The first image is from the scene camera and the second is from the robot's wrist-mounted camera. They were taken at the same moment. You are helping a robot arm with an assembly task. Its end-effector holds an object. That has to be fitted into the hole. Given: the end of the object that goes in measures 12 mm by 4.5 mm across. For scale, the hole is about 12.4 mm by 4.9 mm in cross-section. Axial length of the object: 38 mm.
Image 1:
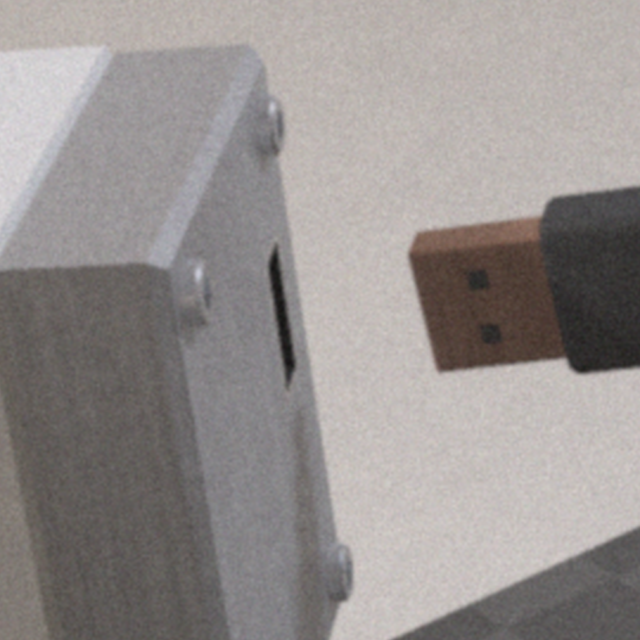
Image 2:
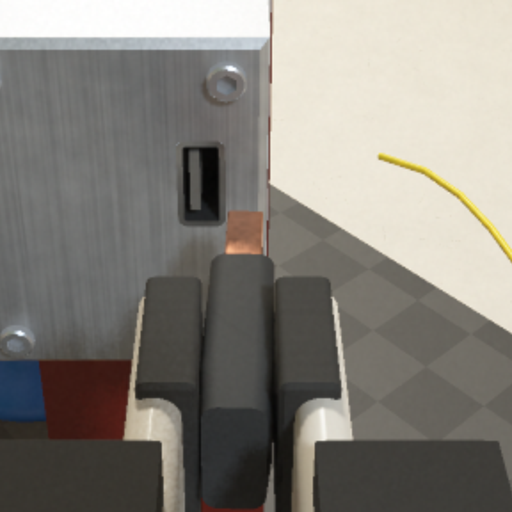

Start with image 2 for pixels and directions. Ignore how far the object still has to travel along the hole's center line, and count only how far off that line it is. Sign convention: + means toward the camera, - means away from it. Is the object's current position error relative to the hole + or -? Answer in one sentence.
The error is -.
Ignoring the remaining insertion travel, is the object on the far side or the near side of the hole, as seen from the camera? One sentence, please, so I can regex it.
It is on the far side.
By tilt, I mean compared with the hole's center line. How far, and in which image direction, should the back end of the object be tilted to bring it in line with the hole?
2° to the right
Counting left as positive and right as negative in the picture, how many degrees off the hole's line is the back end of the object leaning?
2°
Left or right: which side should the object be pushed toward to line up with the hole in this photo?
left
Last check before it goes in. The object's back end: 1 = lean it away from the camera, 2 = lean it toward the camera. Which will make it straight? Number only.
1
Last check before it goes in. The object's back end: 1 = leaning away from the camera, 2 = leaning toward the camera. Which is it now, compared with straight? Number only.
2
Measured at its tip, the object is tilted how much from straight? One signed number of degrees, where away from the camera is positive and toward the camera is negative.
+6°
